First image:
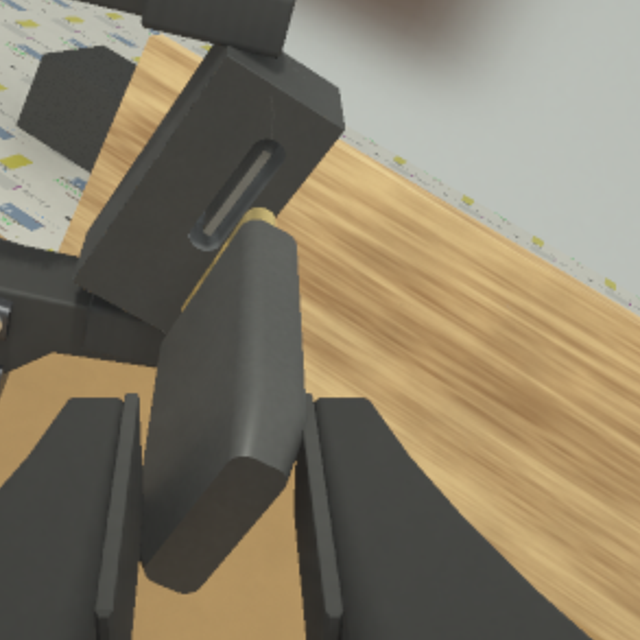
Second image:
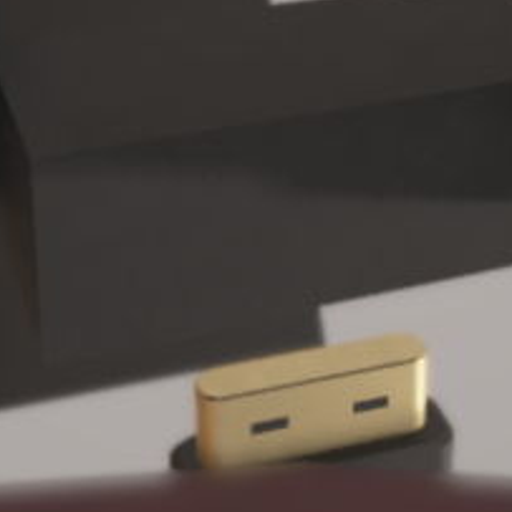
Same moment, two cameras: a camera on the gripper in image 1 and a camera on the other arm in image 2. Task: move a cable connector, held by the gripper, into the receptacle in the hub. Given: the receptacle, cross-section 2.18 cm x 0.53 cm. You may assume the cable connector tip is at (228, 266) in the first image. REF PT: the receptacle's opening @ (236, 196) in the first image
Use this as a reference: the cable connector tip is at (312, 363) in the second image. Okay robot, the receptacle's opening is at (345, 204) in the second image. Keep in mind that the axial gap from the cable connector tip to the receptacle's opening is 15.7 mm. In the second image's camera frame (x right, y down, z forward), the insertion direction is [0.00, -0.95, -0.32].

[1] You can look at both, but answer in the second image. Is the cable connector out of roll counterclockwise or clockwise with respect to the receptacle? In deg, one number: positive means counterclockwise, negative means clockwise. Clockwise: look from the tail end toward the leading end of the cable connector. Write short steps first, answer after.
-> Across its leading end, its midline runs from (196, 386) to (423, 341)
Matched to the receptacle, that would run from (197, 390) to (421, 338)
So it's rolled about 3° counterclockwise
So: 3
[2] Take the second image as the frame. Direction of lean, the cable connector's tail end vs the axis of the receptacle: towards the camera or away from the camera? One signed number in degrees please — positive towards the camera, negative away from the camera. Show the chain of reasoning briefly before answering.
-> Leading end at (312, 363)
10 mm back along its center line: (313, 457)
If it were straight, that would be at (311, 458)
The difference has a component of 0.3 px away from the camera
At about 7.53 px/mm, that's 0.3 / 7.53 = 0.0 mm
Its tail end leans asin(0.0 / 10) = 0° that way
So: 0
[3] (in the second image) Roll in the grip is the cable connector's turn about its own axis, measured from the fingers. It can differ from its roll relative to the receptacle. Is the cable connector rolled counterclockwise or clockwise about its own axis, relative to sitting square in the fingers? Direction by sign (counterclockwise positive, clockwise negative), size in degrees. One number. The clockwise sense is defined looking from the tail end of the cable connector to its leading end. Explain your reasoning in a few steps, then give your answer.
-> Across its leading end, its midline runs from (196, 386) to (423, 341)
Square in the fingers, that would run from (197, 348) to (431, 379)
So it's rolled about 30° clockwise
So: -30
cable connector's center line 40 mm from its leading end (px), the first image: (216, 466)
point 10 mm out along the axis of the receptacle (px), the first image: (234, 230)
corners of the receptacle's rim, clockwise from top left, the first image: (262, 133), (291, 151), (212, 255), (183, 239)
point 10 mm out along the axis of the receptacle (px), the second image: (343, 307)
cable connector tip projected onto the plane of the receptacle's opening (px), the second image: (313, 205)
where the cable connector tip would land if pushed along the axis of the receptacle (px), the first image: (231, 211)
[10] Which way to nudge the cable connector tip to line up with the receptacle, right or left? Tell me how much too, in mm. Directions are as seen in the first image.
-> right, 0.5 mm
